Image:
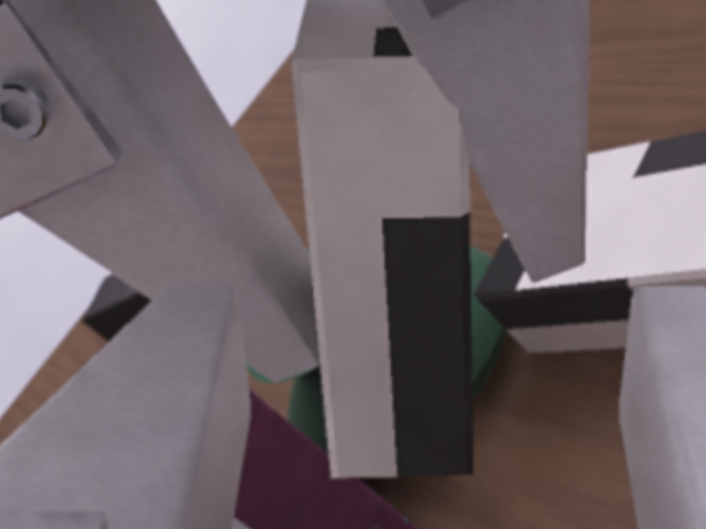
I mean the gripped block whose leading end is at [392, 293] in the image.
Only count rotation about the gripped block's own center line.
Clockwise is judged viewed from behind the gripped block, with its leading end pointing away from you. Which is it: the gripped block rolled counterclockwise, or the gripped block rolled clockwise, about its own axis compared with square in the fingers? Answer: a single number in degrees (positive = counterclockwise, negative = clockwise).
24
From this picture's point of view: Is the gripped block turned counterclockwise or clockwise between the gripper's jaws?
Clockwise
